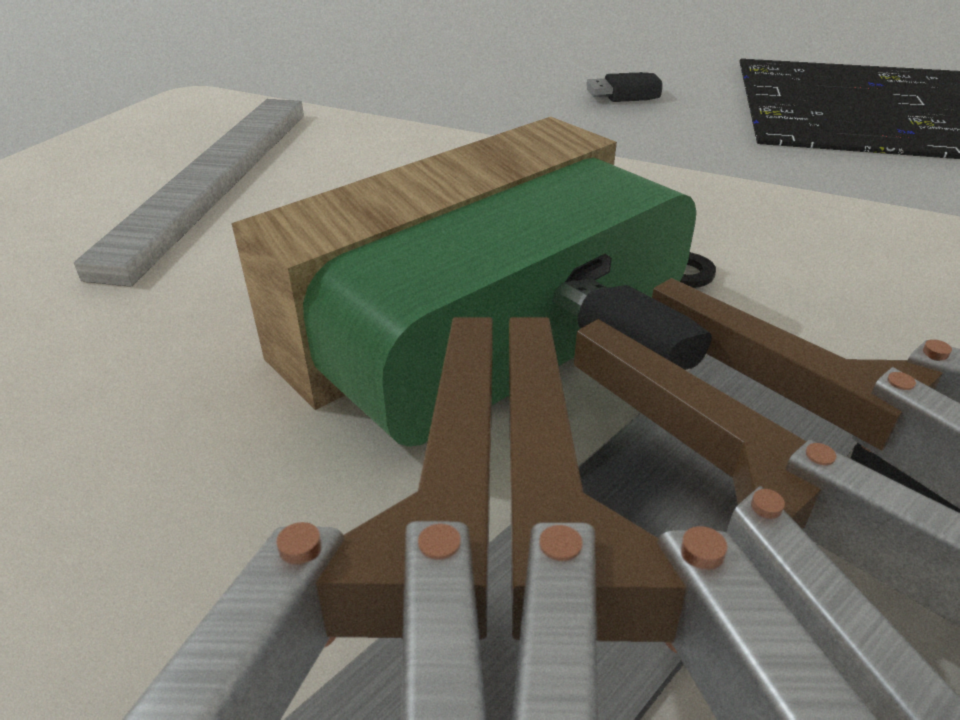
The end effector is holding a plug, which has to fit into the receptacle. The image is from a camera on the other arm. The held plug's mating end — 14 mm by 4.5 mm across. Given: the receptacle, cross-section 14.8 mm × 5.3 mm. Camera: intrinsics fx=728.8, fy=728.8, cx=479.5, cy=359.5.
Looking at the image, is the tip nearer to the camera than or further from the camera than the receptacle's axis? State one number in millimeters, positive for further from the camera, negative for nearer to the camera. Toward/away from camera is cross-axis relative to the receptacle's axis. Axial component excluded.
-2
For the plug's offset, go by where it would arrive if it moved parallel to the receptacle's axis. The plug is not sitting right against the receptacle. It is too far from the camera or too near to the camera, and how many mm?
Too near to the camera, by 2 mm.
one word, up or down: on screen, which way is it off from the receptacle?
down
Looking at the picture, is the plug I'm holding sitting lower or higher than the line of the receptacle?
lower
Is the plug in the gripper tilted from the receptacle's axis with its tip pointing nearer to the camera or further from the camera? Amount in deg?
0°
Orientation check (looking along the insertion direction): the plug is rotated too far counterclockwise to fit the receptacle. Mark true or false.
False
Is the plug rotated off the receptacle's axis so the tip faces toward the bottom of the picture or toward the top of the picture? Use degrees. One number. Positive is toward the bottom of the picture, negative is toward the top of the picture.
0
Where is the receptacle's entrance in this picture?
[588, 272]
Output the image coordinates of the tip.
[573, 288]
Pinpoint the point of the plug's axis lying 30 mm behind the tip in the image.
[680, 348]
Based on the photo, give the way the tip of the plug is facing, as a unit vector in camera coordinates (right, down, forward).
[-0.65, -0.47, 0.60]
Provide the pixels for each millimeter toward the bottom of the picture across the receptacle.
4.4
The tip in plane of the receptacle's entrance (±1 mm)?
Yes
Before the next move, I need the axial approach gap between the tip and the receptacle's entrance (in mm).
0 mm
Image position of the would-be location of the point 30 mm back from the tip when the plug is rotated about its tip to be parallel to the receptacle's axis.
[680, 348]
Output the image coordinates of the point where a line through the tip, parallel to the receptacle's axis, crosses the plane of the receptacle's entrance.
[573, 288]
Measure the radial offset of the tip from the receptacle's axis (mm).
5 mm
